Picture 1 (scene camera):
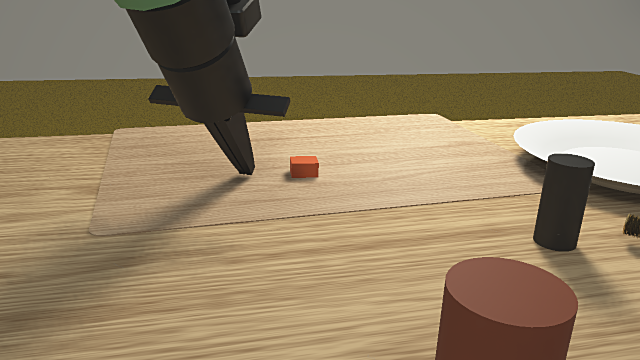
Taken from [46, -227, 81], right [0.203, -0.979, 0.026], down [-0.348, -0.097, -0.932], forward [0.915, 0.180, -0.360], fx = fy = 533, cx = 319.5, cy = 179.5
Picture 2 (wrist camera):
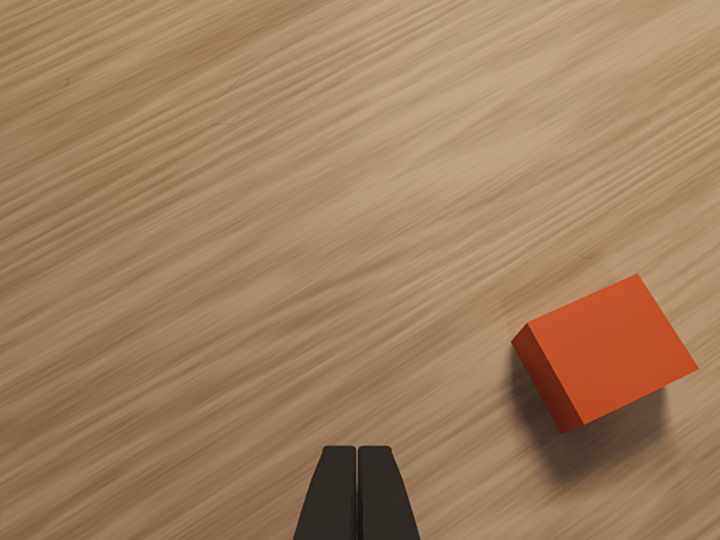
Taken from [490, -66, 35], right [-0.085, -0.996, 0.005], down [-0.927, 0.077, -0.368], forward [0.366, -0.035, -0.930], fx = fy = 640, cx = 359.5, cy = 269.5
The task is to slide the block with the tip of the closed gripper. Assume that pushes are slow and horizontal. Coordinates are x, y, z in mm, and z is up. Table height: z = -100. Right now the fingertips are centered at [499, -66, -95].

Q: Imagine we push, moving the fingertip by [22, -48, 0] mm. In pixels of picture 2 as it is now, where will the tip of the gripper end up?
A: [576, 339]

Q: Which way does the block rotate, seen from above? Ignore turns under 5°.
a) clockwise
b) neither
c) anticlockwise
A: a

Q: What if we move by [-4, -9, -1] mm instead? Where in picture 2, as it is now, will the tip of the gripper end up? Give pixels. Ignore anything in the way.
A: [403, 490]

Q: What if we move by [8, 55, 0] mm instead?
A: [73, 454]
